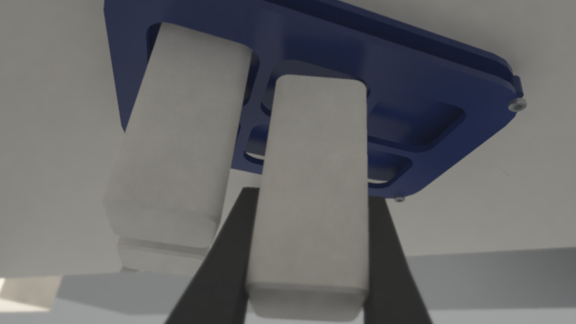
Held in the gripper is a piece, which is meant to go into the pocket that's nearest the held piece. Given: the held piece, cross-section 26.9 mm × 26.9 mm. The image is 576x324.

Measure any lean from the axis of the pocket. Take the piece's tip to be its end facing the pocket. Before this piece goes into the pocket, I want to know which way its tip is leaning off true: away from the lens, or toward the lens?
Away from the lens
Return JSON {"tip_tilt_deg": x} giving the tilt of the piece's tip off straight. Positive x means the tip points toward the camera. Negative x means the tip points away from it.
{"tip_tilt_deg": -5}
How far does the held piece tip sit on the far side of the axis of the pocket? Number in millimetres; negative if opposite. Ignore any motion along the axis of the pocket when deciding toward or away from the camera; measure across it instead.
-7.7
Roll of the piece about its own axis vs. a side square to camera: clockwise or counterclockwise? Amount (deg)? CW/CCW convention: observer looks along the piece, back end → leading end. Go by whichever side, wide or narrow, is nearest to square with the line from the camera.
0 degrees
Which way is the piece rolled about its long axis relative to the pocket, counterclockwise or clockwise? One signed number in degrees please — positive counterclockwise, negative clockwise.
16
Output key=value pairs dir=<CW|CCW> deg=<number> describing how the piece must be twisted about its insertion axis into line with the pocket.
dir=CW deg=16
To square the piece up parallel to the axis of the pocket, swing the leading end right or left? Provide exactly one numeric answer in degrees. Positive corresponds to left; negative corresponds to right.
0
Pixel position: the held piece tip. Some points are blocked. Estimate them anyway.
(320, 106)
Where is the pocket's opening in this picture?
(313, 100)
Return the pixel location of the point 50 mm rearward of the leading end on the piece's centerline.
(309, 255)
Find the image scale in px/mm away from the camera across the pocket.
1.8
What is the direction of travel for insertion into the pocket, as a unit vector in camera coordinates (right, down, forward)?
[0.04, -0.88, 0.47]
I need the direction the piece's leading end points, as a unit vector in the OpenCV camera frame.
[0.03, -0.84, 0.55]
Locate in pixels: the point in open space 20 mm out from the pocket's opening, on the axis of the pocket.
(309, 150)
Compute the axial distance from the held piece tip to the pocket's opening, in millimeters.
8.3 mm
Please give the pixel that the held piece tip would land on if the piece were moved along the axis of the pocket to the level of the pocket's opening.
(321, 85)
